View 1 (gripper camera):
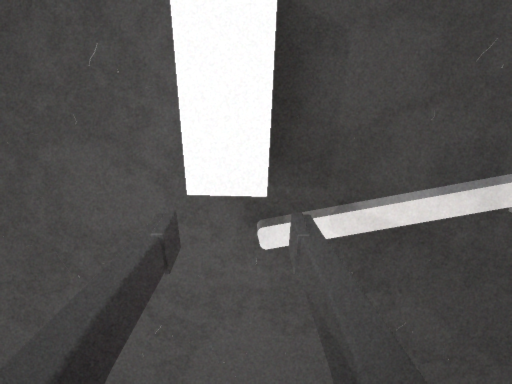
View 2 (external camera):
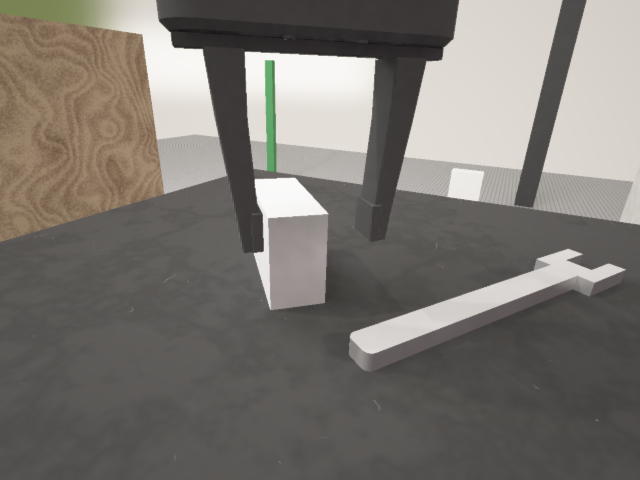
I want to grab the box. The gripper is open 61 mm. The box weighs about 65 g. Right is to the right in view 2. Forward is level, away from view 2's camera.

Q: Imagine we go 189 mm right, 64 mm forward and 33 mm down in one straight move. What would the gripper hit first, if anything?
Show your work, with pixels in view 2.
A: Path of the gripper's tip: (313, 238) to (556, 253)
Height above the table: 61 mm to 28 mm
Nothing is in the way.
Answer: Nothing
